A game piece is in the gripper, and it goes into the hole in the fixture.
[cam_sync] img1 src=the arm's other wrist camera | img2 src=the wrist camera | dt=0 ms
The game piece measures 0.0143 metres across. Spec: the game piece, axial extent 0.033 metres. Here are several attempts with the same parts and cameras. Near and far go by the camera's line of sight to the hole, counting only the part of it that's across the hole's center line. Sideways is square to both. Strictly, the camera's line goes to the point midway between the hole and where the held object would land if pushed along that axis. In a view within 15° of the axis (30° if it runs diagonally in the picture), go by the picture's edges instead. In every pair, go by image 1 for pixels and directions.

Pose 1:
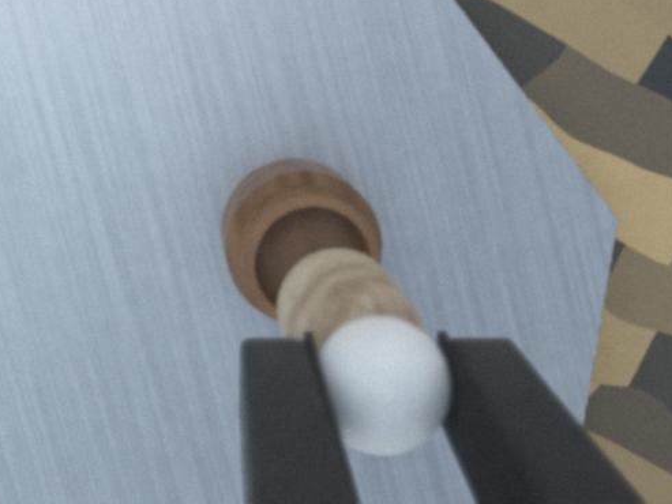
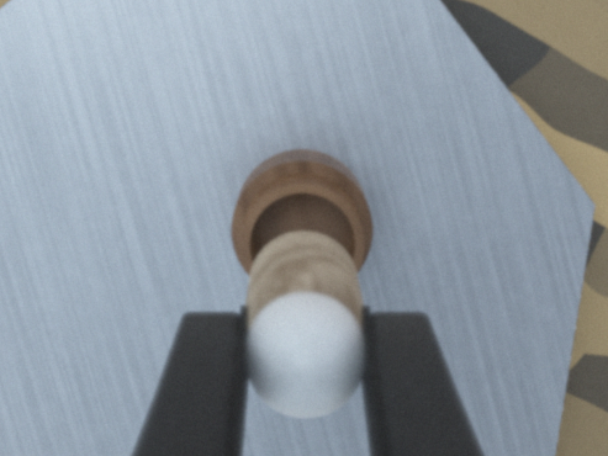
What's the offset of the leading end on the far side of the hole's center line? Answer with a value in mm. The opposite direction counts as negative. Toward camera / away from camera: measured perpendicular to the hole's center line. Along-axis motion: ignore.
0.0
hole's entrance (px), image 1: (312, 264)
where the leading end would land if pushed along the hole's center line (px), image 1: (312, 264)

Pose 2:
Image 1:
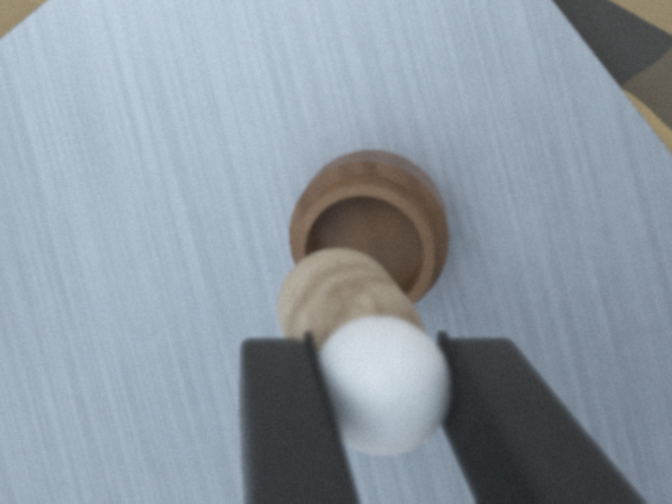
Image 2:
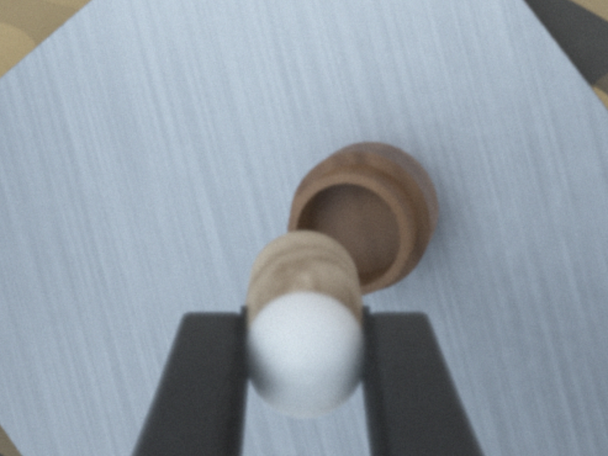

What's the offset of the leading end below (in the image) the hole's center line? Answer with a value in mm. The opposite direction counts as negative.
+1.7
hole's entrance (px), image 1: (363, 253)
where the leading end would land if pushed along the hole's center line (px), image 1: (349, 265)

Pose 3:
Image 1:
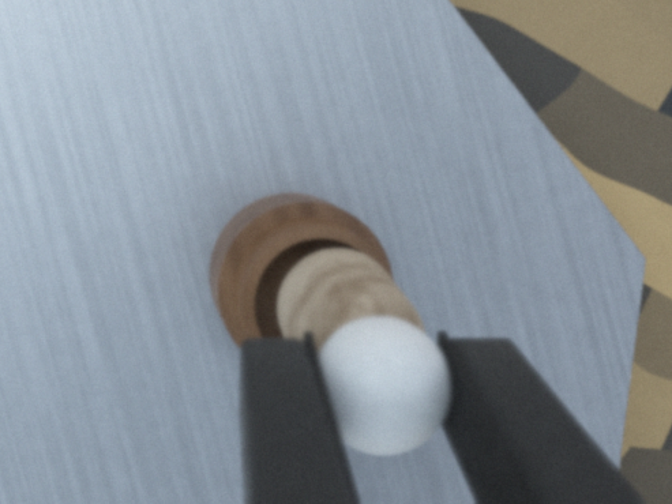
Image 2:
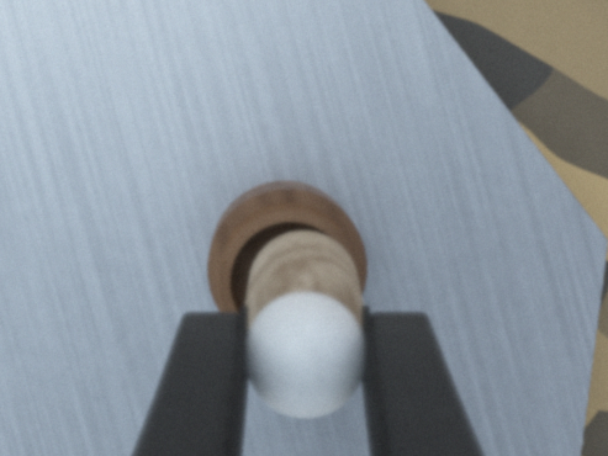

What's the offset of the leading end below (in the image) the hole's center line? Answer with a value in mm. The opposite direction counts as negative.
-0.1
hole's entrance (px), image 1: (320, 304)
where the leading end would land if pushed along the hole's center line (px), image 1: (334, 303)

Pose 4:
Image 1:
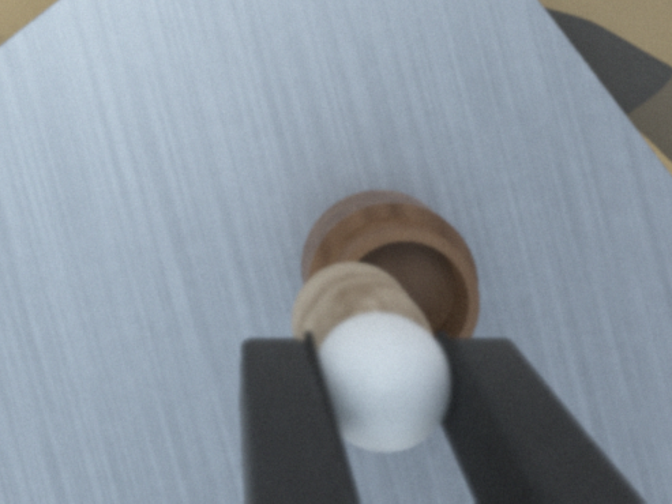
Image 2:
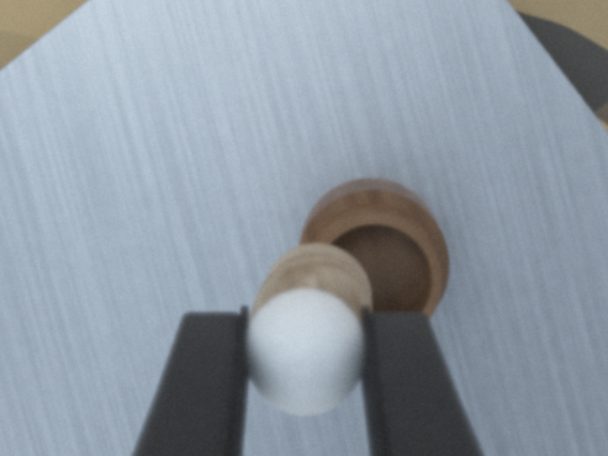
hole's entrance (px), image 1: (404, 303)
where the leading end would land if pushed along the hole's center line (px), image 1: (342, 303)

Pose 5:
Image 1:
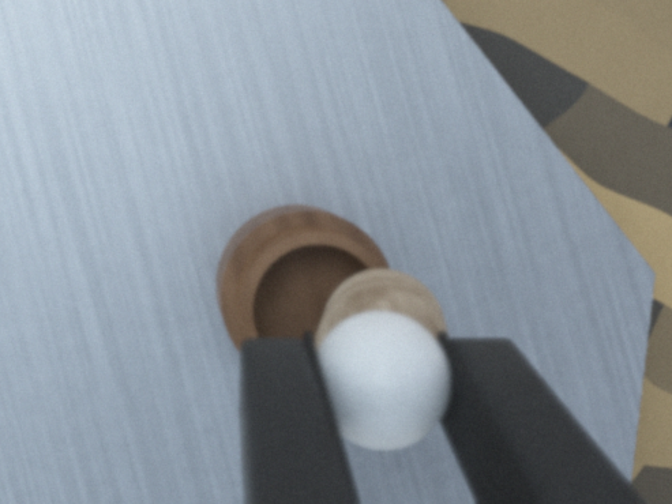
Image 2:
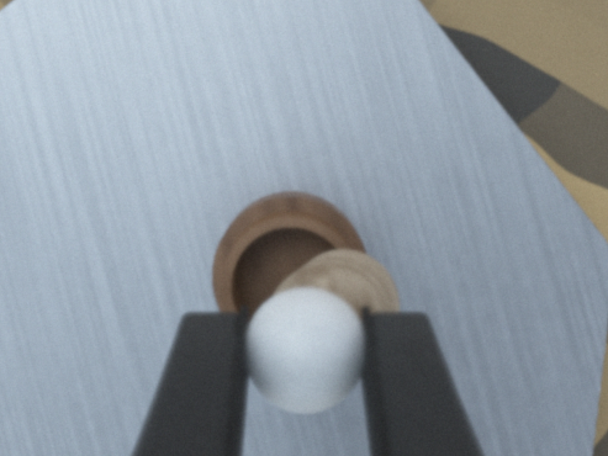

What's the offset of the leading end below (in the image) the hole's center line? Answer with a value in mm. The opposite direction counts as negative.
+1.6
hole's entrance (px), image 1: (318, 310)
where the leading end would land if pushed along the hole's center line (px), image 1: (377, 323)
